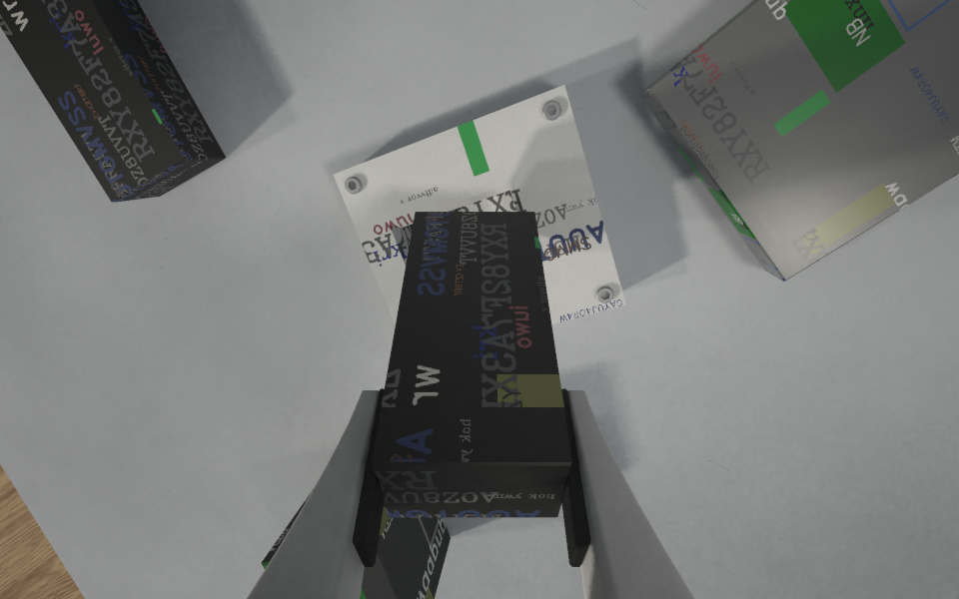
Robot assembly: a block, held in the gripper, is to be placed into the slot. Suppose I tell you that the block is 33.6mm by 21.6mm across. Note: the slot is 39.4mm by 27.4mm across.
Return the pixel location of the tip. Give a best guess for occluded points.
(475, 241)
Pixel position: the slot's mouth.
(465, 250)
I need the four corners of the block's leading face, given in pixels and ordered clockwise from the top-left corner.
(416, 211), (533, 211), (528, 268), (422, 268)
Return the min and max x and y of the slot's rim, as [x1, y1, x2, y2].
[397, 190, 535, 304]
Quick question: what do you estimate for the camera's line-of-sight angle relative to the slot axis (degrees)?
15 degrees
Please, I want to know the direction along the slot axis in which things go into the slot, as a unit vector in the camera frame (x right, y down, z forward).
[0.15, -0.30, 0.94]
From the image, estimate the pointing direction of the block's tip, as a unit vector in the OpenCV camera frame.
[0.00, -0.69, 0.73]
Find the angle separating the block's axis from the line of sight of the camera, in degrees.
36 degrees
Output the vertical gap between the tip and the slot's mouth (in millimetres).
14.8 mm
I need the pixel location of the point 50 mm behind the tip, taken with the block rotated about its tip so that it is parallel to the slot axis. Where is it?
(436, 288)
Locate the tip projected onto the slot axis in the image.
(457, 260)
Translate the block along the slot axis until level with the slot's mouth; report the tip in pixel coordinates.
(482, 233)
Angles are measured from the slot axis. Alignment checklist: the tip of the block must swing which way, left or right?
right
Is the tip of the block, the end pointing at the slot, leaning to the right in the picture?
No
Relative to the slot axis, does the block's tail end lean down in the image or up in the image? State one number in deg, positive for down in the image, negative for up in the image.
26
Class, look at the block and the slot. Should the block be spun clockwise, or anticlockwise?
anticlockwise
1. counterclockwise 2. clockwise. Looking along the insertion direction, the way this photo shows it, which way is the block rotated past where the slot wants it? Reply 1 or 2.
2
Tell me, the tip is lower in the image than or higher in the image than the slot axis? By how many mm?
Higher, 5.8 mm
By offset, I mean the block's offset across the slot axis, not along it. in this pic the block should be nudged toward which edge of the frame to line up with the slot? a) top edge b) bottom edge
b
